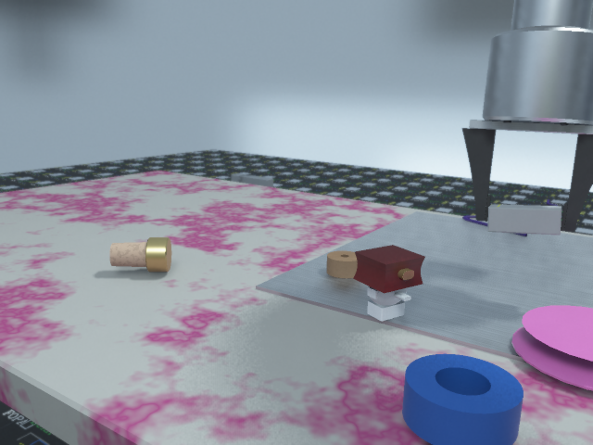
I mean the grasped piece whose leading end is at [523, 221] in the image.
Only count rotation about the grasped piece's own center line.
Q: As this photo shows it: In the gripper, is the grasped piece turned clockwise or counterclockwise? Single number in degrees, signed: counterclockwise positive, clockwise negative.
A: 5
